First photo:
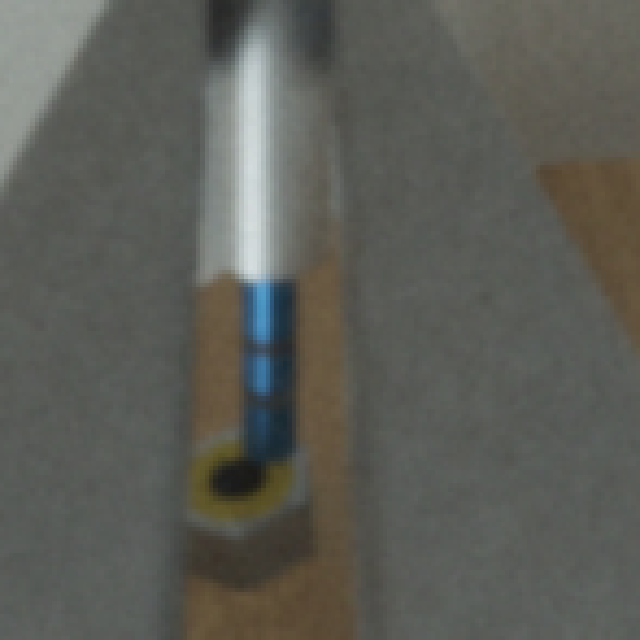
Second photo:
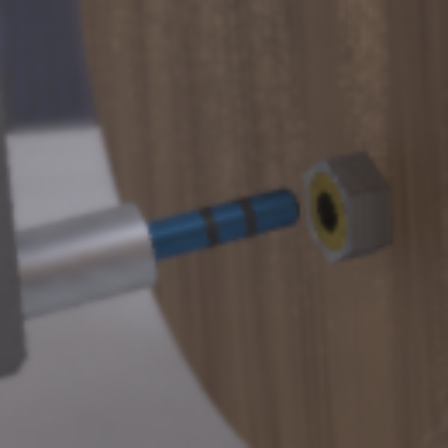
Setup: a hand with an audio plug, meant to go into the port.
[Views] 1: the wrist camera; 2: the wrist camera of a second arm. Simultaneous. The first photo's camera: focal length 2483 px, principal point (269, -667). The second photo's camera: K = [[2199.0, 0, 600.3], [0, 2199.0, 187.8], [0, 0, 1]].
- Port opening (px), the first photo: (237, 479)
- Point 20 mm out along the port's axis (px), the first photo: (196, 199)

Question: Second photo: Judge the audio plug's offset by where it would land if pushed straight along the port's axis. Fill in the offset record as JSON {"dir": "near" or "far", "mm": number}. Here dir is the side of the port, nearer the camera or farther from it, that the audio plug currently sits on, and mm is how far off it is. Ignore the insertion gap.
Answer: {"dir": "far", "mm": 2}

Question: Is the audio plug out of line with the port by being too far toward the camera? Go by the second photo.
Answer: No
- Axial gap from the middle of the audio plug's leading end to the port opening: 2 mm
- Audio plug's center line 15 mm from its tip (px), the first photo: (269, 229)
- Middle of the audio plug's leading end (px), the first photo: (269, 454)

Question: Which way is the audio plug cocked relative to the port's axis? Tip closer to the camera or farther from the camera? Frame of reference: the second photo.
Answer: Closer
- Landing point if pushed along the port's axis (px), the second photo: (315, 200)

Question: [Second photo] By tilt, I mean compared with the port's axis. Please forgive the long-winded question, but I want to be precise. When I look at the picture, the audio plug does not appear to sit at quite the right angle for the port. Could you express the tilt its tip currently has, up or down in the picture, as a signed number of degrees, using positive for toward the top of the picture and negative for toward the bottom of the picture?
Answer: +2°
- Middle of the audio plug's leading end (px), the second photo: (295, 204)
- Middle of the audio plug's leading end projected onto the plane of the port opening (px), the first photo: (273, 481)
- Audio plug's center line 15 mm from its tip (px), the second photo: (130, 247)
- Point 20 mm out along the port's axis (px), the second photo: (112, 258)
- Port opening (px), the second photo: (327, 211)
